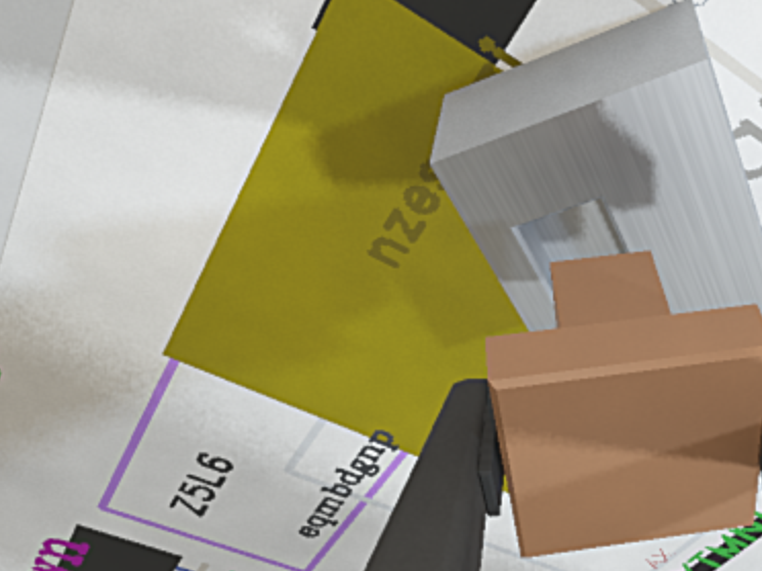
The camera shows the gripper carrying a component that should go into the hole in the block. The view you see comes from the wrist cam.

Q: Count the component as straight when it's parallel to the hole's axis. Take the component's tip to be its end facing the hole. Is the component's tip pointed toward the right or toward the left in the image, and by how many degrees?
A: Toward the left, 7°

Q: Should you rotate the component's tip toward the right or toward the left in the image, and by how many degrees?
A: Toward the right, 7°

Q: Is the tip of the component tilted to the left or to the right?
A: The tip is tilted to the left.

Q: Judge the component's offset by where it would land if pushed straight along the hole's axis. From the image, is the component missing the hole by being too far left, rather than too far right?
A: No

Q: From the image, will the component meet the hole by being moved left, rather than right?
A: Yes

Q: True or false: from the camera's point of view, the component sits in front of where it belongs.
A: True

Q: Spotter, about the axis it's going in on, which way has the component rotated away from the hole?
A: Clockwise

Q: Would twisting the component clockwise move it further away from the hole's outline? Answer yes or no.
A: Yes

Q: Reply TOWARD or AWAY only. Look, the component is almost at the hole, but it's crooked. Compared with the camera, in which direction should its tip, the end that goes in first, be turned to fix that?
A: TOWARD

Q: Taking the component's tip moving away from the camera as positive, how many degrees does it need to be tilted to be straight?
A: -2°
